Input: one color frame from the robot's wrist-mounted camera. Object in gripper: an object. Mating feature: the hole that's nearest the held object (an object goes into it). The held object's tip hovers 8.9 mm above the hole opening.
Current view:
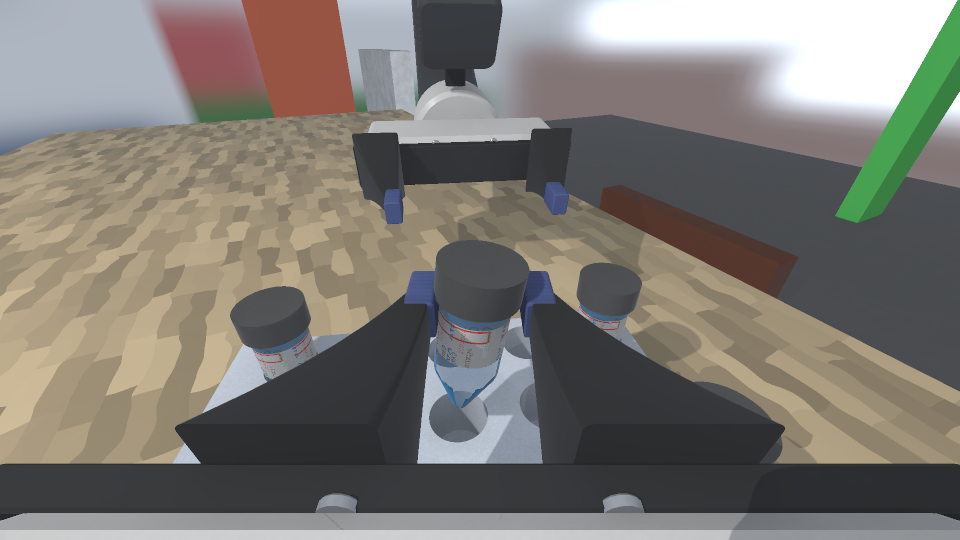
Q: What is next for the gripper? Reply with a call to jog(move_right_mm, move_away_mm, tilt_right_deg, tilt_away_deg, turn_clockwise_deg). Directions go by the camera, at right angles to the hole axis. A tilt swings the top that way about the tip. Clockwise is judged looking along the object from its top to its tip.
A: jog(-0.7, 1.8, -8, 0, 0)
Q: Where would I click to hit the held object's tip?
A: x=460, y=401
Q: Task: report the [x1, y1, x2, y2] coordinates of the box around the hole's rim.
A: [429, 390, 487, 442]
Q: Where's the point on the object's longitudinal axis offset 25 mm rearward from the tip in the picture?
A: x=469, y=344
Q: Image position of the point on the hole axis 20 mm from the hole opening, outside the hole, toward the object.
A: x=456, y=373
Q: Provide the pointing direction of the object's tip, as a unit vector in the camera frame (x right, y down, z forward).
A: [-0.14, 0.84, 0.52]
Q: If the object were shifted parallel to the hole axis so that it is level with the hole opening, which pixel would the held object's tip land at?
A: x=460, y=419
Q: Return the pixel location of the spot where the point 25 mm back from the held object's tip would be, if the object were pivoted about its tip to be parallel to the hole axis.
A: x=457, y=344
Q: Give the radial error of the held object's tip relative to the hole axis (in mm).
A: 1.9 mm
